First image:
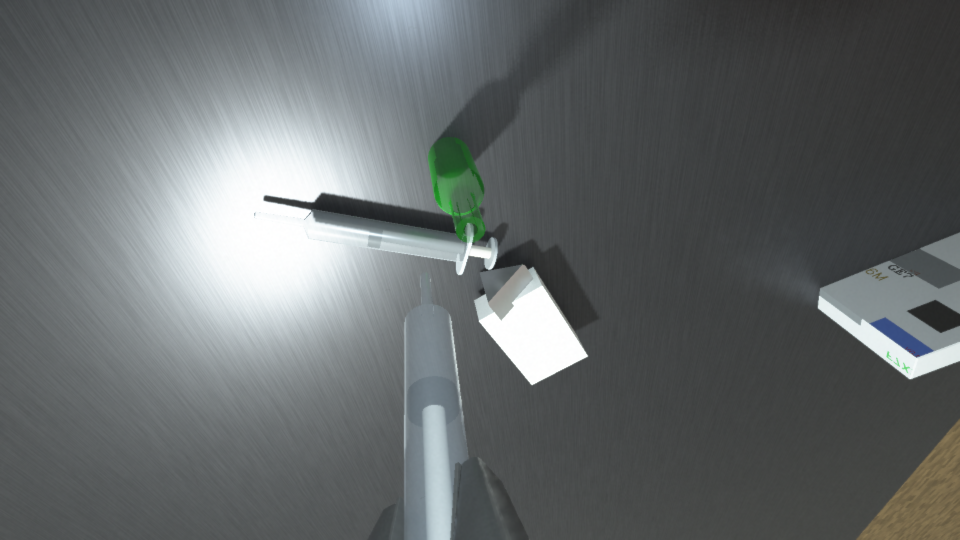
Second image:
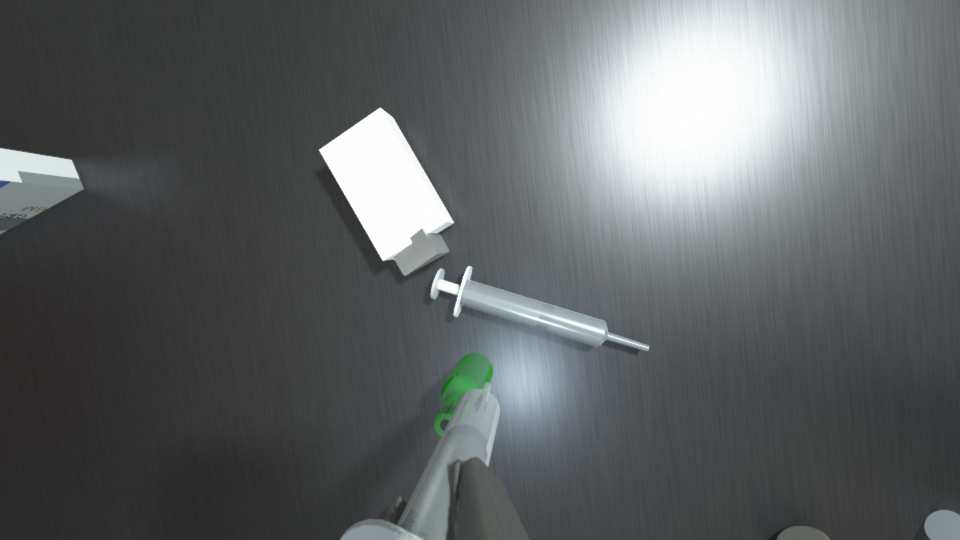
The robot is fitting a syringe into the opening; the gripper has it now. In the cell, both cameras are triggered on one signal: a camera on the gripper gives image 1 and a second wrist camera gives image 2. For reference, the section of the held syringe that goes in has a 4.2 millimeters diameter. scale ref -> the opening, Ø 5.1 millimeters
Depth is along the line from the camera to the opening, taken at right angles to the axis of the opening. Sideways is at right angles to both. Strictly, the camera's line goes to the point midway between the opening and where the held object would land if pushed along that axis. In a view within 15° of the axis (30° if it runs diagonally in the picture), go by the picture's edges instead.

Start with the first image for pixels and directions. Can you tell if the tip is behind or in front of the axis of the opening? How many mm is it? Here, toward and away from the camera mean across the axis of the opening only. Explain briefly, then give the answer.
The first image: tip at [425, 276], opening at [470, 230]
The second image: tip at [487, 386], opening at [446, 425]
Let g be the gap along the axis, d the offset away from the first image's camera, and s the offset to the right in the first image
s ≈ -18.8 mm
In the first image it looks 11.3 mm out along the axis: 0.5 g + 0.86 d + 0.11 s = 11.3
In the second image it looks -20.5 mm out along the axis: 0.46 g - 0.74 d + 0.49 s = -20.5
Solving: g = 0.2 mm, d = 15.4 mm
Answer: Behind, 15.4 mm

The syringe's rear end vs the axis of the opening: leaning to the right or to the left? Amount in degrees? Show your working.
Tip at [425, 276]
50 mm back along its center line: [431, 385]
If it were straight, that would be at [435, 381]
The difference has a component of 4.1 px to the left
At about 3.76 px/mm, that's 4.1 / 3.76 = 1.1 mm
Its rear end leans asin(1.1 / 50) = 1° that way, so its tip points to the right
Answer: Left, 1°

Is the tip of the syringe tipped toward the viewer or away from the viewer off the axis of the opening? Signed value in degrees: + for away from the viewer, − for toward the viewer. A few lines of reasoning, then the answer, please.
If it were straight, the syringe would be seen about 35° from end-on
It's seen about 36° from end-on
Its rear end leans 36 - 35 = 1° away from the viewer, so its tip points toward the viewer
Answer: -1
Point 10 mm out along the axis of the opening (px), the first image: [475, 244]
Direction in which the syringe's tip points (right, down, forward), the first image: [-0.14, -0.57, 0.81]
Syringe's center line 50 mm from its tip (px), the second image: [466, 443]
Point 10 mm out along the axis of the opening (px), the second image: [440, 436]
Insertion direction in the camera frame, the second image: [0.16, -0.07, 0.99]
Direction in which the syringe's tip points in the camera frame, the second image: [0.14, -0.05, 0.99]
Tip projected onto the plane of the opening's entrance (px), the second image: [487, 386]
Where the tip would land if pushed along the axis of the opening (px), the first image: [425, 275]

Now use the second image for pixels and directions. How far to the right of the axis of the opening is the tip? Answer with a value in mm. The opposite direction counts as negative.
8.3

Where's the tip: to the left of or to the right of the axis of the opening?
Right
